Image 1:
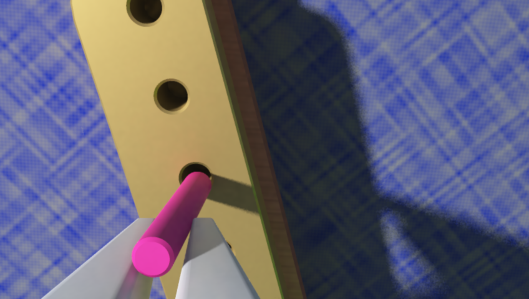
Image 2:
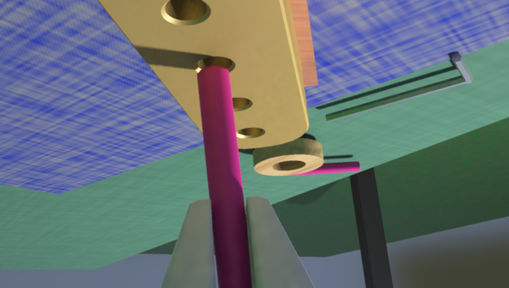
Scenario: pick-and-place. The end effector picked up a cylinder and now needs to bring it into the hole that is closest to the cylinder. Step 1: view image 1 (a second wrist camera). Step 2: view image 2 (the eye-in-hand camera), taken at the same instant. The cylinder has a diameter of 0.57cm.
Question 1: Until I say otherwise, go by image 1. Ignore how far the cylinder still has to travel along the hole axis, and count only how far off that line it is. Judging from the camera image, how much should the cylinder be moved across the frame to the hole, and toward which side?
0.7 mm toward the left

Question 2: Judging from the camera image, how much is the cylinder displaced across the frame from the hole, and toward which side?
0.7 mm toward the right

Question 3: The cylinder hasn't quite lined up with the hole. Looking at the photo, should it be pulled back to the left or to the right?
It should be pulled back to the left.

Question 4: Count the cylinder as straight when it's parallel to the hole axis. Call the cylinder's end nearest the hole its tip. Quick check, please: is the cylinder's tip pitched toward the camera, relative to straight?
No

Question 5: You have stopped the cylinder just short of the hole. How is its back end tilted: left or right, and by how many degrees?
Left, 4°

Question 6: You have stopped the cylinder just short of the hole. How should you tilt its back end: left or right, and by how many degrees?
Right, 4°

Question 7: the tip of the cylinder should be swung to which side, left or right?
left

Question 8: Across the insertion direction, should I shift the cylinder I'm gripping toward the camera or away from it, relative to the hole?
I should shift it toward the camera.

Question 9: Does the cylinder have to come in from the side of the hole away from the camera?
Yes
